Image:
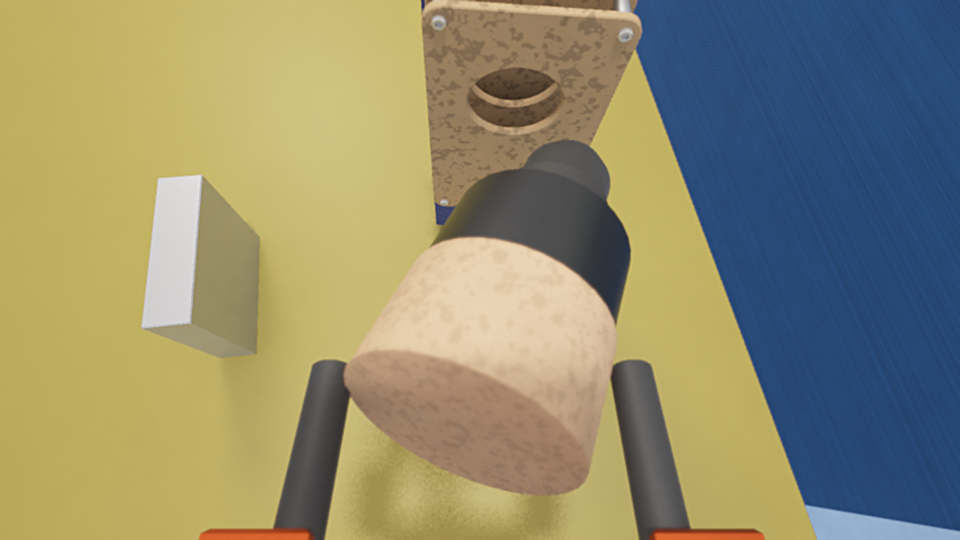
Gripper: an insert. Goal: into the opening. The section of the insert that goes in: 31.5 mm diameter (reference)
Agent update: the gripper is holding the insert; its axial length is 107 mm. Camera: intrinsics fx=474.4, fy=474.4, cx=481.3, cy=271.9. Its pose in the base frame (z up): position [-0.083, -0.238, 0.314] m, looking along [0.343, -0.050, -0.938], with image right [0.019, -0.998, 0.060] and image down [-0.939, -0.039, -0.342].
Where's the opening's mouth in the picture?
(514, 104)

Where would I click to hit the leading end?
(571, 168)

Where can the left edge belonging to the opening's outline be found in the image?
(468, 107)

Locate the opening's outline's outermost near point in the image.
(511, 70)

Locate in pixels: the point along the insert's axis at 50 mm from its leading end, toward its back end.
(532, 259)

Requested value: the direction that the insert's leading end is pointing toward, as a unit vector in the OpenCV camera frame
[0.35, -0.69, 0.63]

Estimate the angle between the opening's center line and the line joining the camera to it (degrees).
50 degrees

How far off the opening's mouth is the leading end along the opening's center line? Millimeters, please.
26.0 mm

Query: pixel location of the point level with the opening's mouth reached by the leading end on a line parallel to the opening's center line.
(568, 110)

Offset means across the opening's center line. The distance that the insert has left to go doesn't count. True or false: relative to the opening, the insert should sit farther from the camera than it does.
False

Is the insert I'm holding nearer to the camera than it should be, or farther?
It's farther than it should be.

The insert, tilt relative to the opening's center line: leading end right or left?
Right

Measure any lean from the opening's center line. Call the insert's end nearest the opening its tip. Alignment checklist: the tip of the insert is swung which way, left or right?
right

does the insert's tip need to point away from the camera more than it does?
no

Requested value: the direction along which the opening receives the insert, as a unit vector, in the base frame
[1.00, 0.00, 0.00]

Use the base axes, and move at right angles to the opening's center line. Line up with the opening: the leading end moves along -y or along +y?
+y

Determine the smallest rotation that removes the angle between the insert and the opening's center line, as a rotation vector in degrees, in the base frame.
[0, -20, 21]

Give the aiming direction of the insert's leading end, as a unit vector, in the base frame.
[0.87, -0.36, -0.34]

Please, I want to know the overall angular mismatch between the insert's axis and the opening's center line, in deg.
29 degrees
